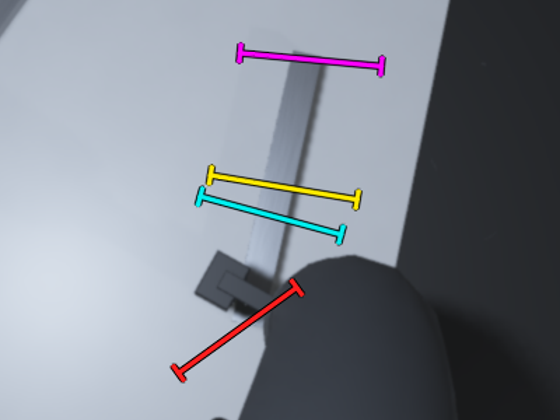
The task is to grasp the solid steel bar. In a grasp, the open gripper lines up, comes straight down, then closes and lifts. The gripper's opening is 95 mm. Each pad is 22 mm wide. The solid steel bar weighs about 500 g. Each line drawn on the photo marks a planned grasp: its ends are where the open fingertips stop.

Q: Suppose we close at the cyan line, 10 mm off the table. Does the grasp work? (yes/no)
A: yes
